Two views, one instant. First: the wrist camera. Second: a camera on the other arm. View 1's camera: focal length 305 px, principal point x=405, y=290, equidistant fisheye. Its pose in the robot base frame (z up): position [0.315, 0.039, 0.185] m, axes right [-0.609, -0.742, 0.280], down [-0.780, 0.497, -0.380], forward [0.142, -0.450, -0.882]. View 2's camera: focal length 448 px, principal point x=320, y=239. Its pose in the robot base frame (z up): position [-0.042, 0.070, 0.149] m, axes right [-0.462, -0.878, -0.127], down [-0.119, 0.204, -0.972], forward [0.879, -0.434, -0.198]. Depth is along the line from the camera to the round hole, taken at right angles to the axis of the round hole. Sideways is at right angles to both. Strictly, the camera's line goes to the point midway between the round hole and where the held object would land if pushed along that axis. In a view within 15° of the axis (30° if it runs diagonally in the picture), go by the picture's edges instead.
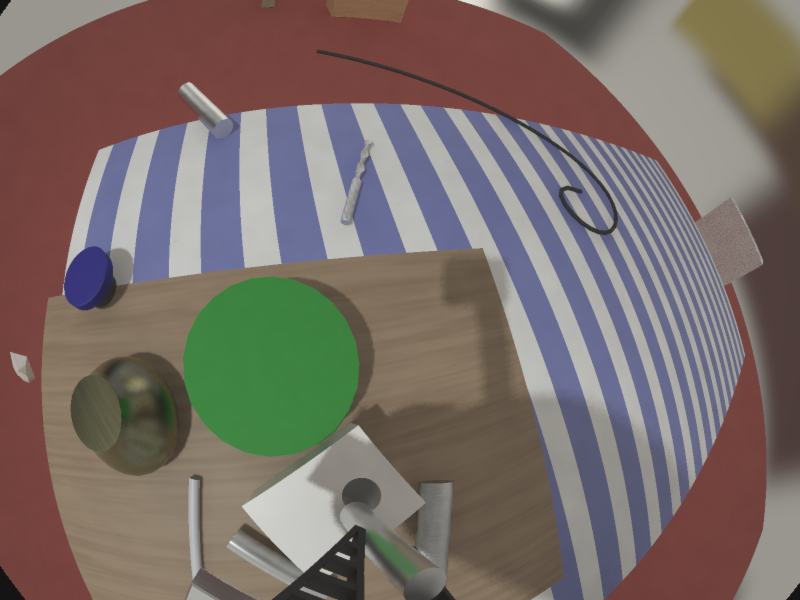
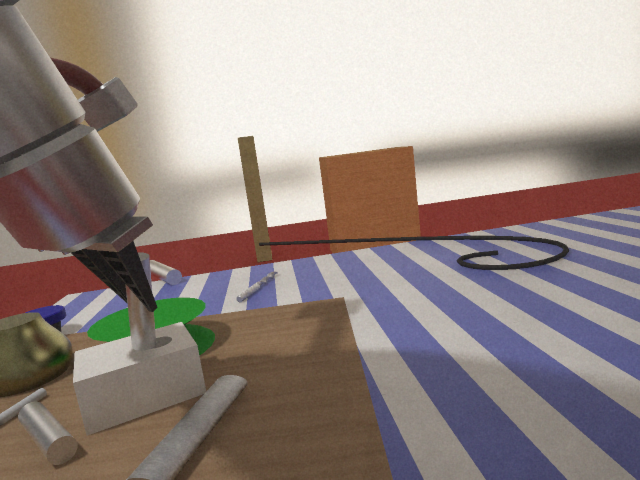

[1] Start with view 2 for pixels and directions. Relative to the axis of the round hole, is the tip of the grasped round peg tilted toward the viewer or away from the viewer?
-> Away
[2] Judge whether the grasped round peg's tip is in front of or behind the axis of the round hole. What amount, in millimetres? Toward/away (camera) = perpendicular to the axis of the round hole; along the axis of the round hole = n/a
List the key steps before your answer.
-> View 2: tip at x=144, y=344, round hole at x=157, y=342
View 1: tip at x=355, y=515, round hole at x=361, y=495
Let g be the gap along the axis, d the offset away from view 2's camera, and s the offset to the right in view 2
s ≈ -8.4 mm
In view 2 it looks 1.4 mm out along the axis: 0.94 g + 0.34 d = 1.4
In view 1 it looks 7.4 mm out along the axis: 0.3 g - 0.94 d - 0.14 s = 7.4
Solving: g = 3.5 mm, d = -5.5 mm
So: 5.5 mm in front
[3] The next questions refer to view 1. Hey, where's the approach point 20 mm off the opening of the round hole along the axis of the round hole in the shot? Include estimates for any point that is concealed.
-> x=368, y=507
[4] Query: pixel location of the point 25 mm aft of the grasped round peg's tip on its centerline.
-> x=376, y=538
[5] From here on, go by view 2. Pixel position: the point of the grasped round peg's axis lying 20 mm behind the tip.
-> x=141, y=317
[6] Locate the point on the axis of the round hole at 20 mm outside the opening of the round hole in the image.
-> x=151, y=314
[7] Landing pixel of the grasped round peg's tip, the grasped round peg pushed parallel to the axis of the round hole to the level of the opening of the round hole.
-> x=145, y=348
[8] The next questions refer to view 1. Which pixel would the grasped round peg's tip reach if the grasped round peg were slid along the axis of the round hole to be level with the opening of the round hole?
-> x=354, y=513
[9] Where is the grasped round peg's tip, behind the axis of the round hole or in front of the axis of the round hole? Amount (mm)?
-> 7.2 mm behind
